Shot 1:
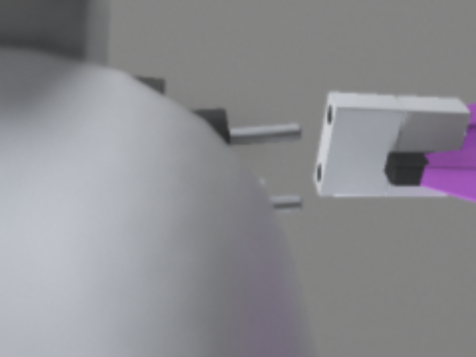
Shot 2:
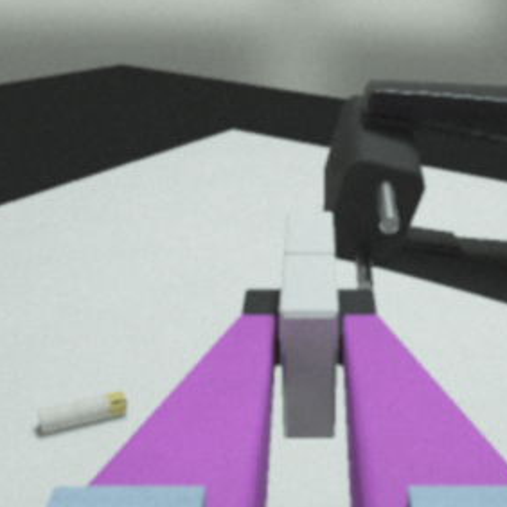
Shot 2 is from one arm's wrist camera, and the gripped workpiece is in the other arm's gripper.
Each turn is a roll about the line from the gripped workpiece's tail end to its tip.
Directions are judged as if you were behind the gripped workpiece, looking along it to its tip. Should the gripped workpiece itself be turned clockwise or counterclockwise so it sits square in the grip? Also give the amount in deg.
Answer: clockwise, 5.0°
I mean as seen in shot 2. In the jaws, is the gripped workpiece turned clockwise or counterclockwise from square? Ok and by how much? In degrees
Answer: clockwise, 5.0°
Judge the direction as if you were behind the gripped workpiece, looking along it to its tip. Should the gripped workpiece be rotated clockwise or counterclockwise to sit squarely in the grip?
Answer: clockwise
